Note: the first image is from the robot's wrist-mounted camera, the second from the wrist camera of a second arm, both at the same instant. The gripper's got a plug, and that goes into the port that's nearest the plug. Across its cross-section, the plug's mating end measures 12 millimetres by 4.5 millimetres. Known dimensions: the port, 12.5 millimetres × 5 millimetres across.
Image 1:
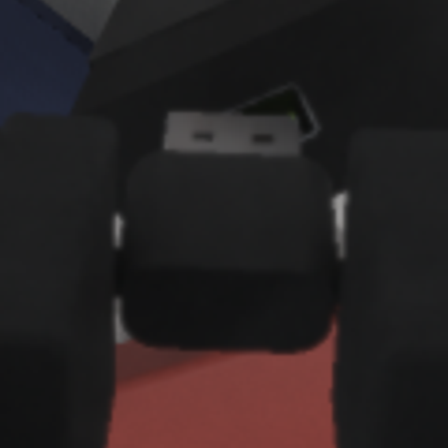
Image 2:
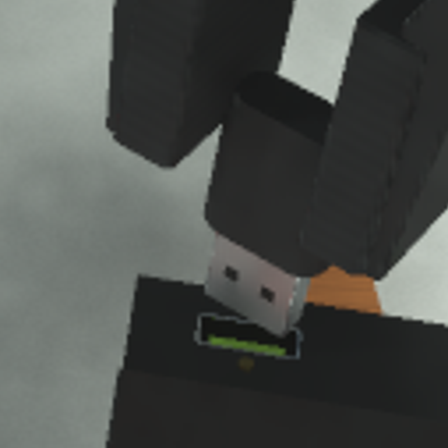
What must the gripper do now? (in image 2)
Tilt the plug's tail end 3° farther from the camera, pivoting on its tip. Twist it 28° counterclockwise, as seen from its tail end. Move the plug 0.5 mm right and 1.5 mm closer to the camera. Then push it straight in.
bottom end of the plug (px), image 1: [232, 135]
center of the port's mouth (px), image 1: [245, 133]
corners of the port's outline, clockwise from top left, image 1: [175, 136], [294, 85], [316, 130], [198, 180]
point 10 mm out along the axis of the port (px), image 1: [240, 173]
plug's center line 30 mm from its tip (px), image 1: [226, 295]
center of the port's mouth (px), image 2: [248, 336]
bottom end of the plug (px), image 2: [251, 306]
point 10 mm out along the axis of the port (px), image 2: [261, 277]
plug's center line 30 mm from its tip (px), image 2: [296, 124]
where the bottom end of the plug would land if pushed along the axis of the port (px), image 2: [246, 328]
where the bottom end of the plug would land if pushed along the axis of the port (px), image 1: [235, 121]
